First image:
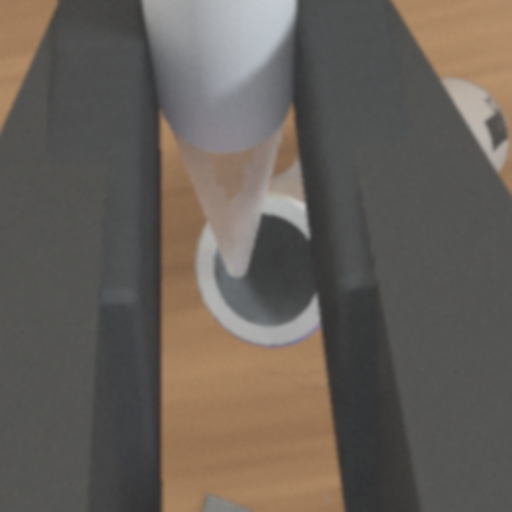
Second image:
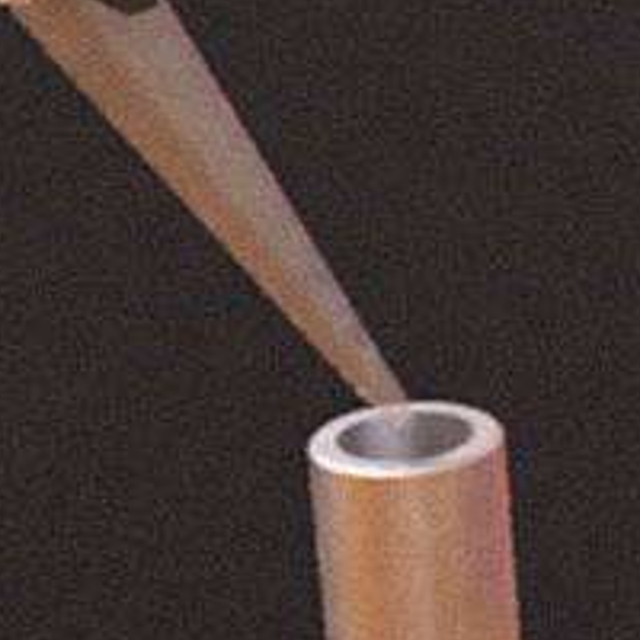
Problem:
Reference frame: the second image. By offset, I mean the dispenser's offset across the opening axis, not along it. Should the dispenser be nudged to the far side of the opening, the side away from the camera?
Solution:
Yes
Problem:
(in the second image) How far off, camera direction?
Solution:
2.6 mm too close to the camera.
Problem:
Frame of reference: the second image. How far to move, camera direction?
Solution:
2.6 mm away from the camera.
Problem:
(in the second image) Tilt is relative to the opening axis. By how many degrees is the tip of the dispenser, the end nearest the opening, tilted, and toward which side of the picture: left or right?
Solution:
31° to the right
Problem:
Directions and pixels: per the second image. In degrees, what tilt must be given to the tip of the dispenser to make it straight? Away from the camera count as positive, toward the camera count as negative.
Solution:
+7°
